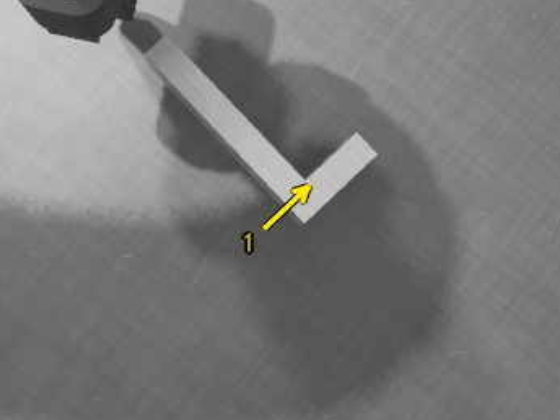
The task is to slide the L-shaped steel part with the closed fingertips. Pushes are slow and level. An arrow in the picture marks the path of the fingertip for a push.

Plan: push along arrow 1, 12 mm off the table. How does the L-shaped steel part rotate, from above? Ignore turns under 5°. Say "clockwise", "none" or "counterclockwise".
counterclockwise
